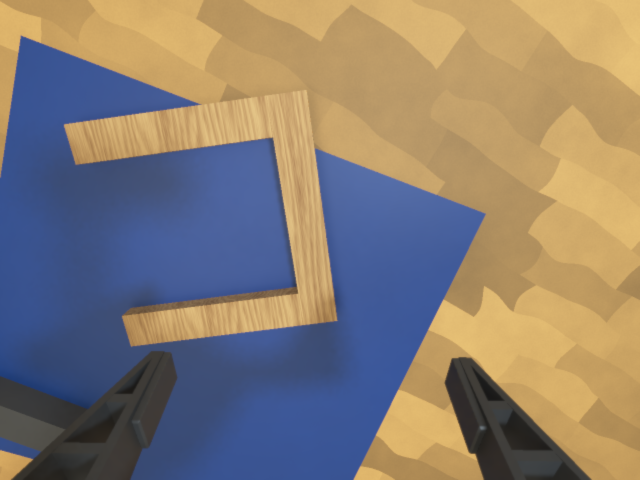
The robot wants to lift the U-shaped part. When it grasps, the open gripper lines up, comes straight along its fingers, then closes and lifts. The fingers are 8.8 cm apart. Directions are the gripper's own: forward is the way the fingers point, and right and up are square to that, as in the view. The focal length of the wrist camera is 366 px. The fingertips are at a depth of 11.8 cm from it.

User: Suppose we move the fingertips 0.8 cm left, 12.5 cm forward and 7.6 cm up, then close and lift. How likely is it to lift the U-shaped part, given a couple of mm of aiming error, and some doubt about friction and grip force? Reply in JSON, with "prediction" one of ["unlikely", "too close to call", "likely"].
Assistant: {"prediction": "unlikely"}

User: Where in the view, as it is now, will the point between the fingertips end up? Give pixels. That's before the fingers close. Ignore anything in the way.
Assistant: (303, 69)
